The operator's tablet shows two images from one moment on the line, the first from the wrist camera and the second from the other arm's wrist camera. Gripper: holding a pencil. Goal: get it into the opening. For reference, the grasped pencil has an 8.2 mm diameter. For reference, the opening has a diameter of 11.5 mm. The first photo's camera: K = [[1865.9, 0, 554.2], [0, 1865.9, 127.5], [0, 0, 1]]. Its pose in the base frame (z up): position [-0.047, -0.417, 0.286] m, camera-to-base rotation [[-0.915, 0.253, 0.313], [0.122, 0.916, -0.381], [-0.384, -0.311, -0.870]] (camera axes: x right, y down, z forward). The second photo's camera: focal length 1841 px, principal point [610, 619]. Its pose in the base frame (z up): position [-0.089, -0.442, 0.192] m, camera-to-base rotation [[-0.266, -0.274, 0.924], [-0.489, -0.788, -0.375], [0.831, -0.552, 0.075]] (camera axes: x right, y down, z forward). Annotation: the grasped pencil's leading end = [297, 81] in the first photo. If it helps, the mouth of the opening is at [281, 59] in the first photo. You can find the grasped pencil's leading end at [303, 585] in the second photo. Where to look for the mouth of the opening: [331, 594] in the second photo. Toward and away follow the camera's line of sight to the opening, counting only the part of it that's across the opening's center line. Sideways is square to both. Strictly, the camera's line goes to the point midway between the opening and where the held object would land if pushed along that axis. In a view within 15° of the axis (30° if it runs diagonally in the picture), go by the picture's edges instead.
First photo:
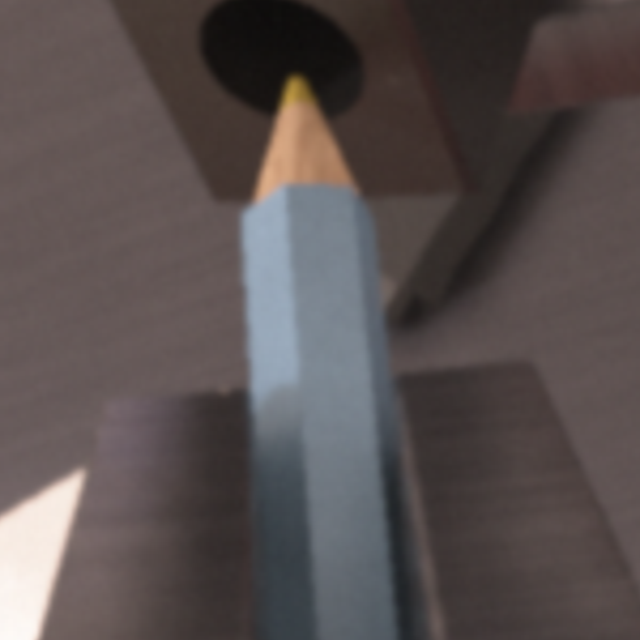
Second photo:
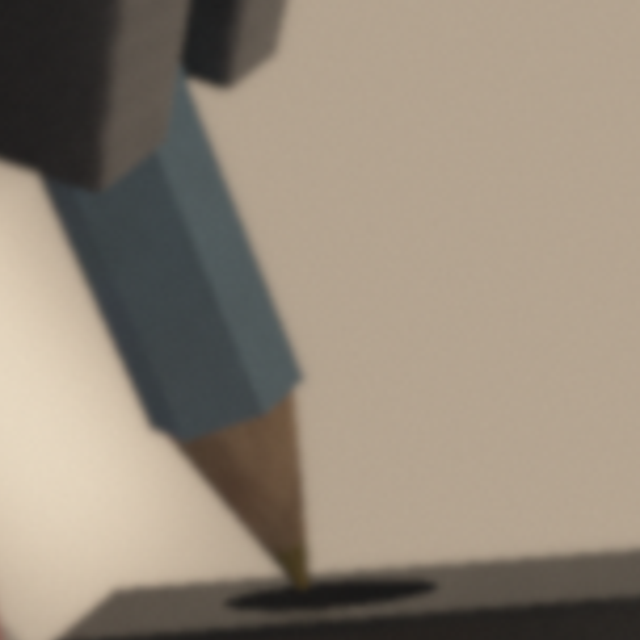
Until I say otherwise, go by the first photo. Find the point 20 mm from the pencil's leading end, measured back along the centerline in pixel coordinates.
[319, 347]
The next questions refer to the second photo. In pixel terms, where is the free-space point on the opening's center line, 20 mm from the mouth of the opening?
[298, 214]
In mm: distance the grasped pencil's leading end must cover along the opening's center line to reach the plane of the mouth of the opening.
0.7 mm
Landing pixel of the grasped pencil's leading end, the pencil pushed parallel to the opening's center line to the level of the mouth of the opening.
[304, 598]
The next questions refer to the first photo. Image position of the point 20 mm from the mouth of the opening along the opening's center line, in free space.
[173, 285]
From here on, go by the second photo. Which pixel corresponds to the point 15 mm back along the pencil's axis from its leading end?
[194, 325]
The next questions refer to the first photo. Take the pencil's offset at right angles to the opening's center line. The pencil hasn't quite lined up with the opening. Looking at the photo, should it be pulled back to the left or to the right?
It should be pulled back to the left.
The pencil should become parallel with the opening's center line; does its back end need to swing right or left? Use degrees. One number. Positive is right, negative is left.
-23
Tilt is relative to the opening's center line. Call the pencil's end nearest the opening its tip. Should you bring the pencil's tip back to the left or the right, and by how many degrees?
The right, 23°
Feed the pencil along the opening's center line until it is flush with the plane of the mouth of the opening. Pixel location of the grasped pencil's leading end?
[300, 74]
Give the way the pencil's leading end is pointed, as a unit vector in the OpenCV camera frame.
[-0.15, -0.80, 0.58]
